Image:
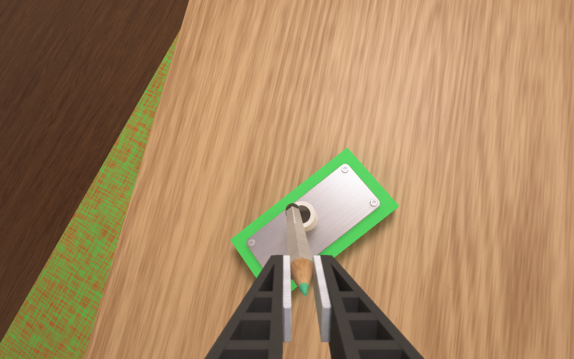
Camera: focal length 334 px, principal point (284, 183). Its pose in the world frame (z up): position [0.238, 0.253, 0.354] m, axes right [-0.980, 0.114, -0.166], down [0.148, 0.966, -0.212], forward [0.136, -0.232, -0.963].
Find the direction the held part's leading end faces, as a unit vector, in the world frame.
[0.12, -0.32, -0.94]
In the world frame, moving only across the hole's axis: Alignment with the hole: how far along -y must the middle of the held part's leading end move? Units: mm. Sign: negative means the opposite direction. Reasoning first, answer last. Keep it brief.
Move right ≈ 3.9 mm, along [-0.99, 0.12, 0.00]
Move down in the image ≈ 0.6 mm, along [0.12, 0.99, 0.00]
y: 3.9 × 0.12 + 0.6 × 0.99 = 1.1 mm
Final answer: -1.1
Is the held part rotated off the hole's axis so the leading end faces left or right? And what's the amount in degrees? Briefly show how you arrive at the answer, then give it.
Leading end at (292, 210)
50 mm back along its center line: (294, 224)
If it were straight, that would be at (280, 198)
The difference has a component of 13.2 px right
At about 1.67 px/mm, that's 13.2 / 1.67 = 7.9 mm
Its tail end leans asin(7.9 / 50) = 9° that way, so its leading end points left
Final answer: Left, 9°
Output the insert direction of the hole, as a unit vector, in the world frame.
[0.00, 0.00, -1.00]
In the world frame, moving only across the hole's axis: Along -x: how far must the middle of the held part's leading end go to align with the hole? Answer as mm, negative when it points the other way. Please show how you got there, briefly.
Move right ≈ 3.9 mm, along [-0.99, 0.12, 0.00]
Move down in the image ≈ 0.6 mm, along [0.12, 0.99, 0.00]
x: 3.9 × -0.99 + 0.6 × 0.12 = -3.8 mm
Final answer: 3.8
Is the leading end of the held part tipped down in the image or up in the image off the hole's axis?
Up
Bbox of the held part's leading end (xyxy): [286, 204, 298, 215]
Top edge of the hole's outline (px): (301, 205)
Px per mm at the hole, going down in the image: 1.2
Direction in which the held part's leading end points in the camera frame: [0.00, -0.09, 1.00]
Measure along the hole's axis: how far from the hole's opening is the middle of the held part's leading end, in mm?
Can't tell exactly from nearly end-on: about 18 to 46 mm. A look from the side would help.
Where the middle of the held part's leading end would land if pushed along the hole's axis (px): (296, 213)
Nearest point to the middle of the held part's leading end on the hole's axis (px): (297, 210)
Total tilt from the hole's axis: 20°
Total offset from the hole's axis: 4.0 mm
